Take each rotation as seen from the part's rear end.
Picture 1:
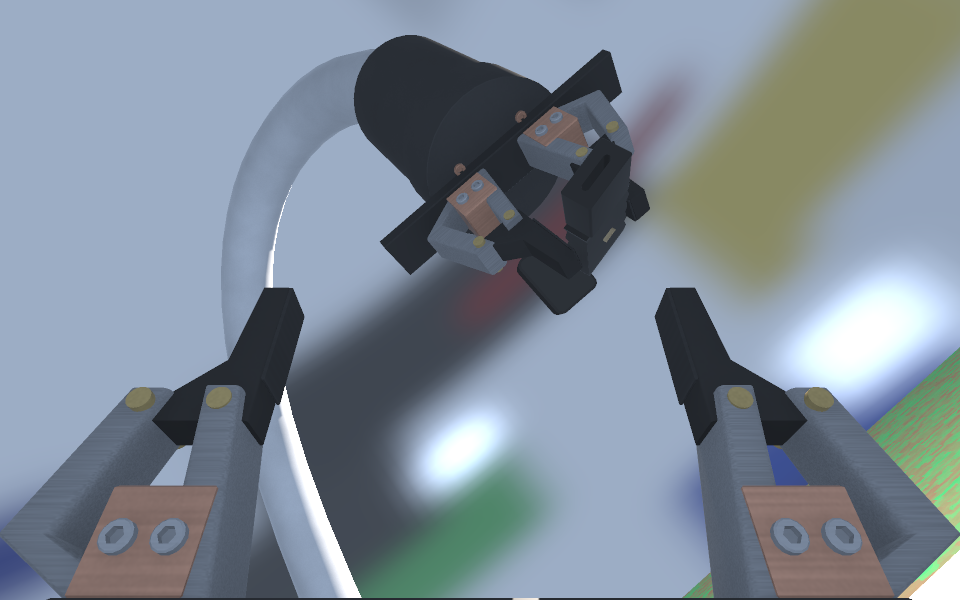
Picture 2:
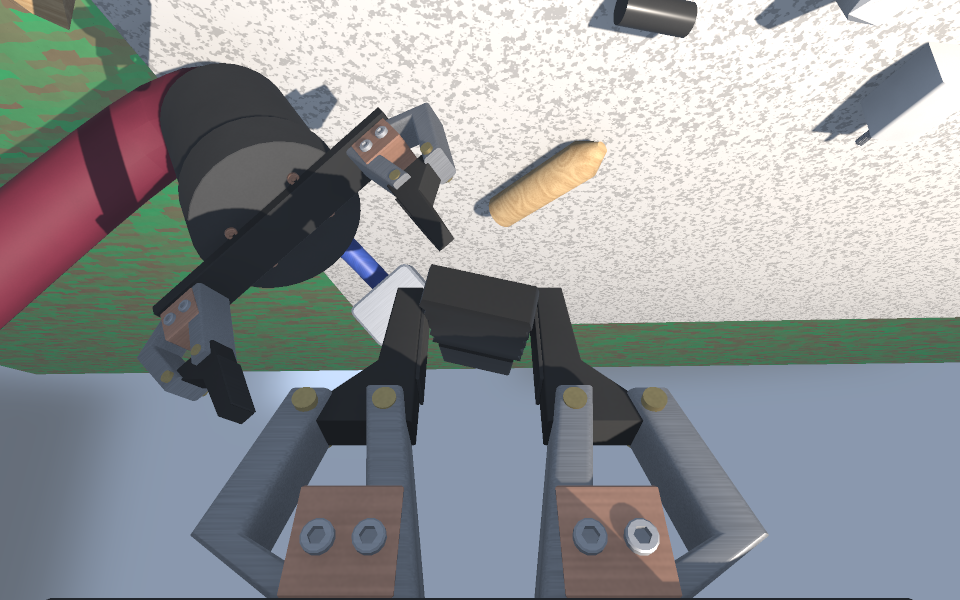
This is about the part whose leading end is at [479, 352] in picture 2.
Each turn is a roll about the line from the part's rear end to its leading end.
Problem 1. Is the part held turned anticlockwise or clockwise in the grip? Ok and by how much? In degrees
clockwise, 13°
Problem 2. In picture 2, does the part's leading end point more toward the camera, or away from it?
away
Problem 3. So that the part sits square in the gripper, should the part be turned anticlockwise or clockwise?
anticlockwise
